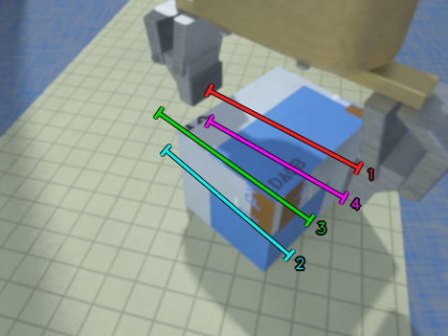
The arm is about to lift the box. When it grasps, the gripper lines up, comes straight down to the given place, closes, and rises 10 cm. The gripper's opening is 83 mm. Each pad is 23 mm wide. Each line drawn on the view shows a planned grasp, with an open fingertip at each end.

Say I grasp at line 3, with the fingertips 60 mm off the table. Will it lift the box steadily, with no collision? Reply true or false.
false
